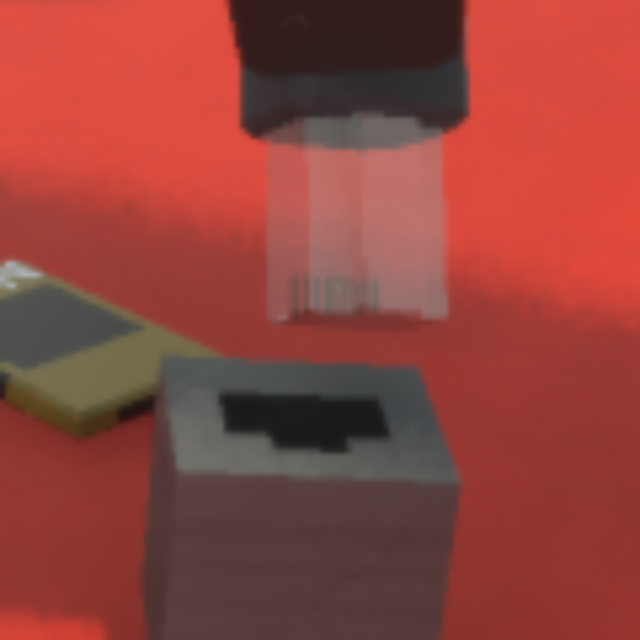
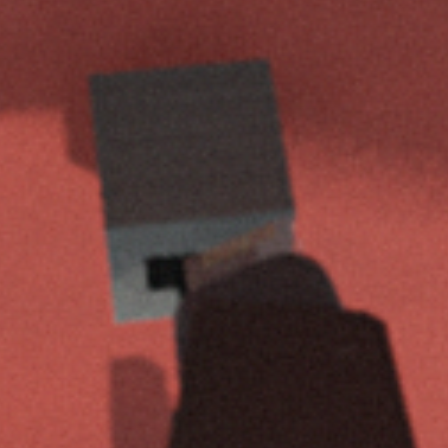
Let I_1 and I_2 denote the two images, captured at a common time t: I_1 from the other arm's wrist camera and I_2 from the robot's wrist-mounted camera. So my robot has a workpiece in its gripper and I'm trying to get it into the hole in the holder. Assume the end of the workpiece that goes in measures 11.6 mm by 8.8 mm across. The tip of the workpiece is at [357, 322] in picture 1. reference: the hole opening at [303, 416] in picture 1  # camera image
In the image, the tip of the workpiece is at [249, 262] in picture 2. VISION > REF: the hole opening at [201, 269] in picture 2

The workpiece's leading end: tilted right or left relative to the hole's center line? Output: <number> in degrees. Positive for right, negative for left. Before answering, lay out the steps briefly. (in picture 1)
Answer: Leading end at [357, 322]
10 mm back along its center line: [354, 193]
If it were straight, that would be at [371, 199]
The difference has a component of 17.4 px left
At about 13.51 px/mm, that's 17.4 / 13.51 = 1.3 mm
Its tail end leans asin(1.3 / 10) = 7° that way, so its leading end points right
Answer: +7
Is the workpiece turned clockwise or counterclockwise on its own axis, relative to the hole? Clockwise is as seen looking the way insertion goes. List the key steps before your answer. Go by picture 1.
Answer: Across its leading end, its midline runs from [288, 318] to [424, 327]
Matched to the hole, that would run from [280, 322] to [434, 323]
So it's rolled about 21° counterclockwise
Answer: Counterclockwise
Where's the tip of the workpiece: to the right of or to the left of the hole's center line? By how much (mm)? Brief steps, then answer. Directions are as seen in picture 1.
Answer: Leading end at [357, 322], hole at [303, 416]
Gap along the axis ≈ 4.4 mm
Pushed straight in, it lands at [351, 375]
Its miss has a component of 42.5 px right
Scale that way ≈ 13.52 px/mm
Offset = 42.5 / 13.52 = 3.1 mm
Answer: 3.1 mm right
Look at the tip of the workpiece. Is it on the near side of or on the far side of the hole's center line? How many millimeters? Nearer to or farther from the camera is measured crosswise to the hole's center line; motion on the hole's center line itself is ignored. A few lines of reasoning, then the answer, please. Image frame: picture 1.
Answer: Picture 1: leading end at [357, 322], hole at [303, 416]
Picture 2: leading end at [249, 262], hole at [201, 269]
Let g be the gap along the axis, d the offset away from picture 1's camera, and s the offset to the right in picture 1
s ≈ 3.1 mm
In picture 1 it looks 7.5 mm out along the axis: 0.9 g + 0.43 d = 7.5
In picture 2 it looks 0.0 mm out along the axis: 0.85 g - 0.51 d + 0.12 s = 0.0
Solving: g = 4.4 mm, d = 8.1 mm
Answer: 8.1 mm to the far side
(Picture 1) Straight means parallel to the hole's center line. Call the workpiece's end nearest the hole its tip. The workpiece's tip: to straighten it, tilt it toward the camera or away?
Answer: Away, by 32°.
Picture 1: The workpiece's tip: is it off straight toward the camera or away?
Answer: Toward, by 32°.
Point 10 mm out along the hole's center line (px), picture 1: [317, 291]
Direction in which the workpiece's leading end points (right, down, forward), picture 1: [-0.01, 0.99, -0.15]
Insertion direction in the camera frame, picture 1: [-0.04, 0.91, 0.41]
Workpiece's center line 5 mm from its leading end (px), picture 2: [253, 283]
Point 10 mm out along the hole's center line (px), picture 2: [212, 349]
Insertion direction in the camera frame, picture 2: [-0.14, -0.86, 0.48]
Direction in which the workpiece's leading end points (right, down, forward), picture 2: [-0.10, -0.46, 0.88]
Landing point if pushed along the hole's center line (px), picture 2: [243, 227]
